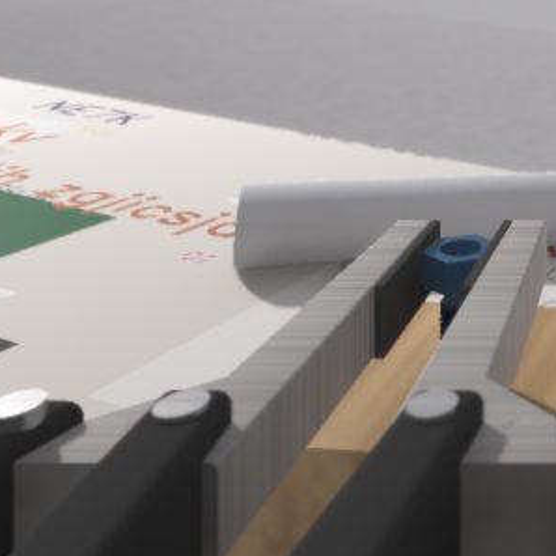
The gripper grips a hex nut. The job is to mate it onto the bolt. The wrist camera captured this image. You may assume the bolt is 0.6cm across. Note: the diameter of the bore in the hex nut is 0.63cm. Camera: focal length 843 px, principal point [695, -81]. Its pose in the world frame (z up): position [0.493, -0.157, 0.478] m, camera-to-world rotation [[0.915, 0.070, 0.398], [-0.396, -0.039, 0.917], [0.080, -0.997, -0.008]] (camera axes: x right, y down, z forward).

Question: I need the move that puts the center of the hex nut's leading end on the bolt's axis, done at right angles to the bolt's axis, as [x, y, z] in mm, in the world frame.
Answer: [0.1, 0.1, 0.0]
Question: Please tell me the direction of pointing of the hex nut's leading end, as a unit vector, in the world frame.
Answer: [0.03, -0.02, -1.00]
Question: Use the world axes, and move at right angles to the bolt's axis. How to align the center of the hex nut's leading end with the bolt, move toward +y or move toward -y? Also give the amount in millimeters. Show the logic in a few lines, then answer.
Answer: Move to the right ≈ 0.0 mm, along [0.99, -0.13, 0.08]
Move further from the camera ≈ 0.1 mm, along [0.14, 0.99, -0.03]
y: 0.0 × -0.13 + 0.1 × 0.99 = 0.1 mm
So: 0.1 mm +y
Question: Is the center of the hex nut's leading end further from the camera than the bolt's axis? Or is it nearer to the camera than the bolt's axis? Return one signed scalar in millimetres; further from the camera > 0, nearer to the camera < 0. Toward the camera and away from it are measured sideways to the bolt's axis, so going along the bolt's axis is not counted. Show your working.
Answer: Leading end at [459, 281], bolt at [459, 298]
Gap along the axis ≈ 2.6 mm
Pushed straight on, it lands at [459, 299]
Its miss has a component of 0.4 px nearer to the camera
Scale that way ≈ 2.89 px/mm
Offset = 0.4 / 2.89 = 0.1 mm
So: -0.1
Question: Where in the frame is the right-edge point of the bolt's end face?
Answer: [479, 296]
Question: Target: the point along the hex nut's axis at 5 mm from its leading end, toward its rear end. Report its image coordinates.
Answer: [461, 248]
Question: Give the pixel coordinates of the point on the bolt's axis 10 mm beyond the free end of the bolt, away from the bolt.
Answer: [459, 232]
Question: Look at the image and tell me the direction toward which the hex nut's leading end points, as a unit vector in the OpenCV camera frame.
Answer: [-0.04, 1.00, 0.00]
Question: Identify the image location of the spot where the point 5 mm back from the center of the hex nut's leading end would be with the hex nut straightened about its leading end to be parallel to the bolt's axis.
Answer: [459, 248]
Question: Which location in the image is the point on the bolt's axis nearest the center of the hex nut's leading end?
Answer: [459, 281]
